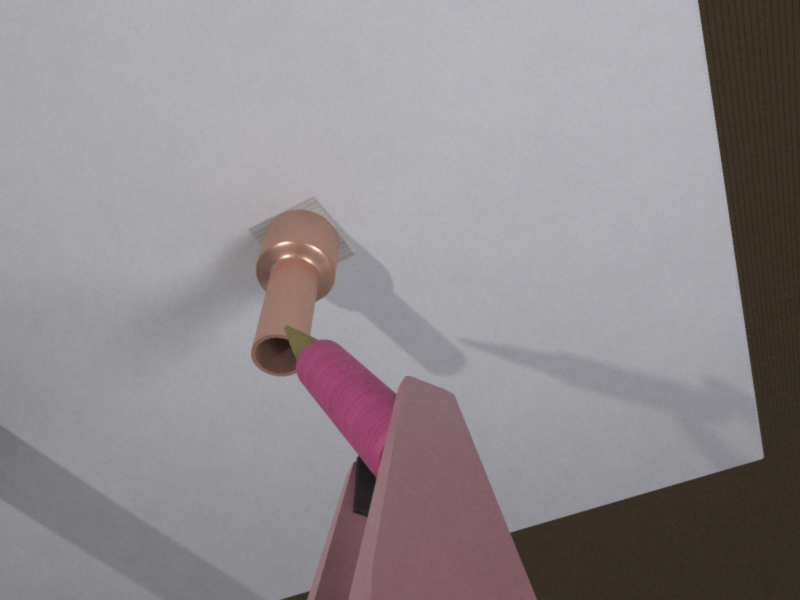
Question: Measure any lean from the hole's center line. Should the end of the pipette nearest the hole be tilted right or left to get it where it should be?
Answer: right
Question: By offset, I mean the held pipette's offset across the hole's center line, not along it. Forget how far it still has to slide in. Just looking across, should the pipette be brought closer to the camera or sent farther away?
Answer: farther away
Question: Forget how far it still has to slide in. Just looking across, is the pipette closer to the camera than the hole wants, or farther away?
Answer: closer
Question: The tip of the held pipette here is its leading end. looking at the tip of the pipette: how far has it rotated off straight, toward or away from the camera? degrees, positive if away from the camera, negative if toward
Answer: +29°
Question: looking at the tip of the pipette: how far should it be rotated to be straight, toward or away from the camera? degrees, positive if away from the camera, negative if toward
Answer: -29°
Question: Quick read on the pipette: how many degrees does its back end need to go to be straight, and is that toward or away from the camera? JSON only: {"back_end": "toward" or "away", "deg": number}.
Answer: {"back_end": "away", "deg": 29}
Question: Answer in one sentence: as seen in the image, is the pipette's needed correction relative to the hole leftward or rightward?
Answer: Its needed correction is leftward.
